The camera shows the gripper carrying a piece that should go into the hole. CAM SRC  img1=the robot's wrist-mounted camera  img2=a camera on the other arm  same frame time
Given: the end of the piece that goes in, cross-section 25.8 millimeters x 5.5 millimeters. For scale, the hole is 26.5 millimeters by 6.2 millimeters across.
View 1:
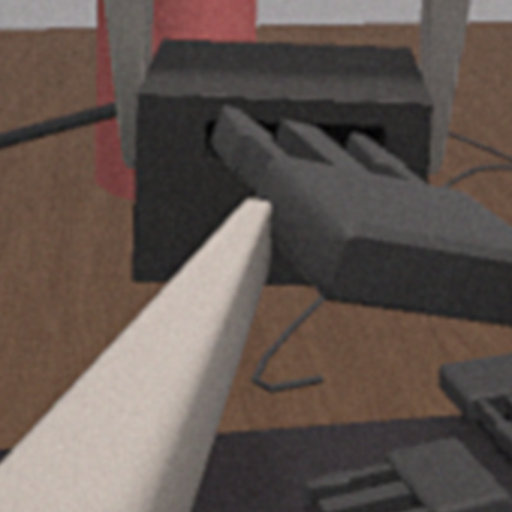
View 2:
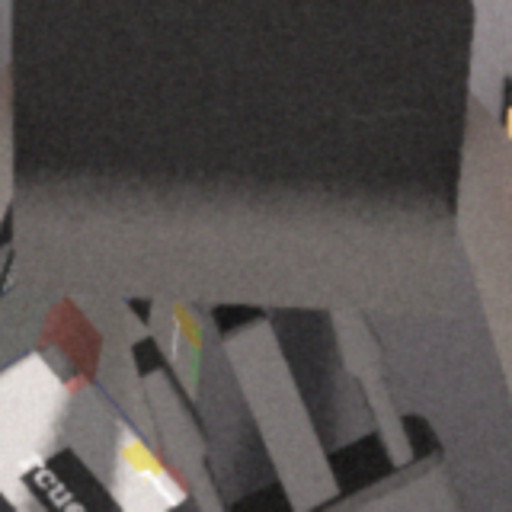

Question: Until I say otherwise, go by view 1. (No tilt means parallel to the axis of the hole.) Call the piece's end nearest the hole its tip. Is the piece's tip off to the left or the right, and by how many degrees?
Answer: The left, 22°
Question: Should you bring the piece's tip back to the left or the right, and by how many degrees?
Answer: The right, 22°
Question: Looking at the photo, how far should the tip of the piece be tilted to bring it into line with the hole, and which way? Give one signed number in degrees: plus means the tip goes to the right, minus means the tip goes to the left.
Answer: 22°
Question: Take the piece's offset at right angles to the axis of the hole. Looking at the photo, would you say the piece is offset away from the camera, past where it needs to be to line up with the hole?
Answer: No
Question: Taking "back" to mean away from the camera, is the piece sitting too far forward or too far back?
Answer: too far forward
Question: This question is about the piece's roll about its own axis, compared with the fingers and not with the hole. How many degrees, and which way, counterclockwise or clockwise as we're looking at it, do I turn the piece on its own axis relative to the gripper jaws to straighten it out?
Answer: 17 degrees counterclockwise
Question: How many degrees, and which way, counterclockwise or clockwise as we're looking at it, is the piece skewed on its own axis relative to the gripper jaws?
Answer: 17 degrees clockwise
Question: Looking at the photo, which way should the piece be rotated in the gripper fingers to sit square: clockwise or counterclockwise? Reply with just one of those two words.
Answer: counterclockwise
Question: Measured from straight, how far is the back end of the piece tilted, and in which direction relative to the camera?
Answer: 2°, away from the camera
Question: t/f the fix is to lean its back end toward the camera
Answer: true
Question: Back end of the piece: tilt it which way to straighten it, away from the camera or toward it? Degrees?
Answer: Toward the camera, 2°
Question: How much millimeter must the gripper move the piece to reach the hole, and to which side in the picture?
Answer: 0.7 mm to the right
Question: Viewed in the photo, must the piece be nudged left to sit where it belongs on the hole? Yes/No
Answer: No
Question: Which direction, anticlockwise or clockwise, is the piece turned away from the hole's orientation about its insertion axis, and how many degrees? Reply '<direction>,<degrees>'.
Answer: clockwise,16
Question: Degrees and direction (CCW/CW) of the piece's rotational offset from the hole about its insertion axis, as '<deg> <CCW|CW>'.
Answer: 16 CW
